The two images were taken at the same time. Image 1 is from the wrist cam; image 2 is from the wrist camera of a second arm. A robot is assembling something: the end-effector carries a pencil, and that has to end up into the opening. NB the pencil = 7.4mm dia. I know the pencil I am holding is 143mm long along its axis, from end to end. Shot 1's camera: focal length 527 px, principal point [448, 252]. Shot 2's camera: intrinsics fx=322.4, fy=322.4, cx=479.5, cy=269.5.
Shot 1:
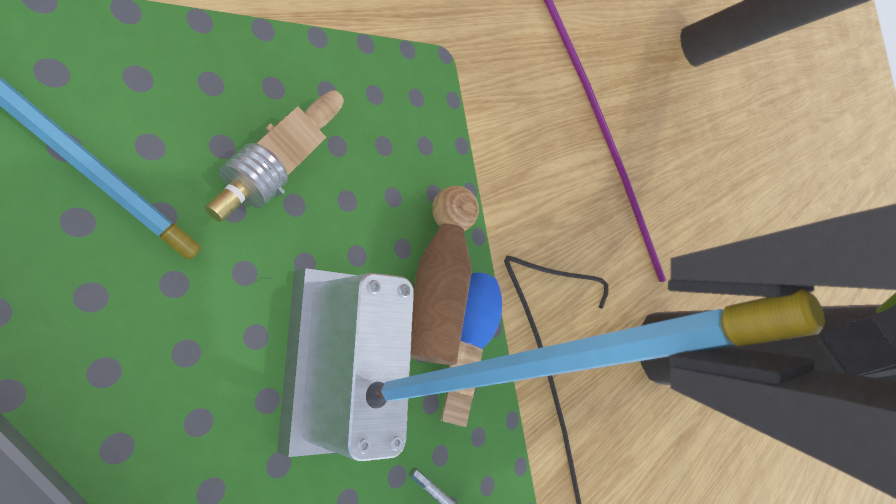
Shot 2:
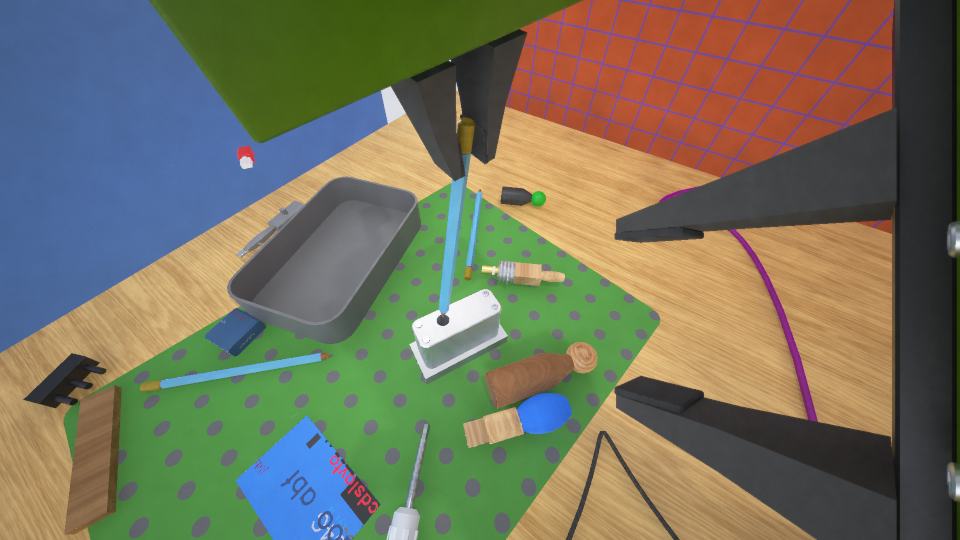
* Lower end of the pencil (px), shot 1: [377, 393]
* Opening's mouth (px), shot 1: [377, 395]
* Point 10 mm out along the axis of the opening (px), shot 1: [392, 397]
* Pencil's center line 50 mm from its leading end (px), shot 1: [462, 377]
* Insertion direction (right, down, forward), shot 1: [-0.62, 0.12, 0.77]
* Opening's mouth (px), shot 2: [442, 320]
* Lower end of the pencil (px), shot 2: [442, 317]
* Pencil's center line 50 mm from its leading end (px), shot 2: [448, 270]
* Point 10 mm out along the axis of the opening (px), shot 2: [442, 313]
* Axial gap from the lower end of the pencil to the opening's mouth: 2.1 mm
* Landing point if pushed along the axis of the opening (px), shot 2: [443, 318]
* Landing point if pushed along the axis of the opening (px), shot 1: [374, 393]
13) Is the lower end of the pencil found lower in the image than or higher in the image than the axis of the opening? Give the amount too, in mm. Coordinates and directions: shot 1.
Higher, 0.5 mm
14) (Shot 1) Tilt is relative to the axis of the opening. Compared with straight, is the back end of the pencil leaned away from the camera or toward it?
Toward the camera
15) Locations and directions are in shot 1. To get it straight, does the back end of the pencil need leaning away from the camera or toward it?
Away from the camera
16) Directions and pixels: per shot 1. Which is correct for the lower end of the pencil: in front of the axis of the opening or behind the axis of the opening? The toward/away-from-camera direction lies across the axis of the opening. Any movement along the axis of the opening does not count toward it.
In front
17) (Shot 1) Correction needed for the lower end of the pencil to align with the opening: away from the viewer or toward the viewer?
Away
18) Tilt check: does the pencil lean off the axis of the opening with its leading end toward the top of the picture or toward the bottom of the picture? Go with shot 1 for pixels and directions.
Down
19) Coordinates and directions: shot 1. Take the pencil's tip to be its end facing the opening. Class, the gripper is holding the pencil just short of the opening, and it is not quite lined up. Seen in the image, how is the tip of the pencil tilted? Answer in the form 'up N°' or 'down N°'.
down 9°
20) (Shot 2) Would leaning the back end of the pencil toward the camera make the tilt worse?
No
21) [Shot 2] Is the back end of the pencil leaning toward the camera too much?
No
